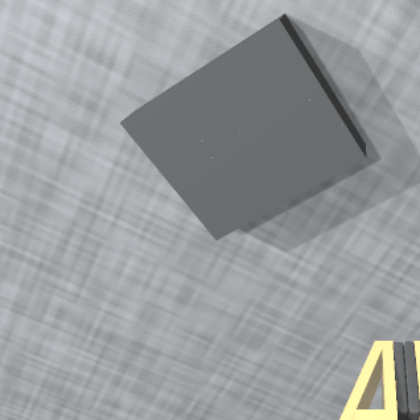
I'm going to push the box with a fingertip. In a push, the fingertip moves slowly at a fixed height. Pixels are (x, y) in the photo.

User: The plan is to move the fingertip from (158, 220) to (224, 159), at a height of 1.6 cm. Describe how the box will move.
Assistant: It slides along with almost no turn.
